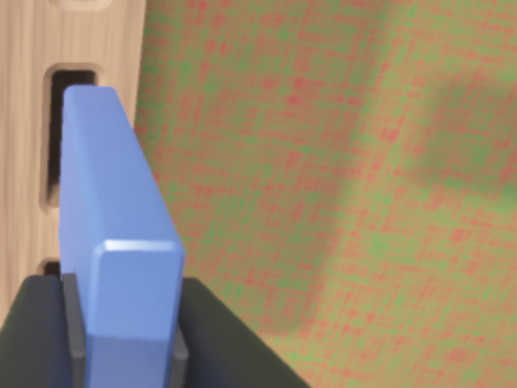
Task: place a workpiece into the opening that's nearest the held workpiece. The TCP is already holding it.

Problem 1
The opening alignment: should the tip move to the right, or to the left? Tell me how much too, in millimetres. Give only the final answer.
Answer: left, 2.1 mm
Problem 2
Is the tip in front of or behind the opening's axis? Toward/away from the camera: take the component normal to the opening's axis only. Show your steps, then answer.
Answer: Tip at (85, 168), opening at (71, 144)
Gap along the axis ≈ 29.2 mm
Pushed straight in, it lands at (77, 128)
Its miss has a component of 14.3 px toward the viewer
Scale that way ≈ 4.1 px/mm
Offset = 14.3 / 4.1 = 3.5 mm
Answer: in front
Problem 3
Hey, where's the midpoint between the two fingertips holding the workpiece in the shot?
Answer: (110, 295)
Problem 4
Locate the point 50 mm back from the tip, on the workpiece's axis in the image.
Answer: (108, 275)
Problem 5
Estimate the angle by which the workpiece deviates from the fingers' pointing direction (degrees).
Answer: 0°
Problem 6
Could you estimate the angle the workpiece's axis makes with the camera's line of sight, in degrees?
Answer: 19°
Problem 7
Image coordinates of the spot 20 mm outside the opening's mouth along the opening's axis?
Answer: (76, 171)
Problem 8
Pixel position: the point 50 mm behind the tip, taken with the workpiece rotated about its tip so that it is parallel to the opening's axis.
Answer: (108, 275)
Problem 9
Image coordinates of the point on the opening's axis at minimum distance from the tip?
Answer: (79, 186)
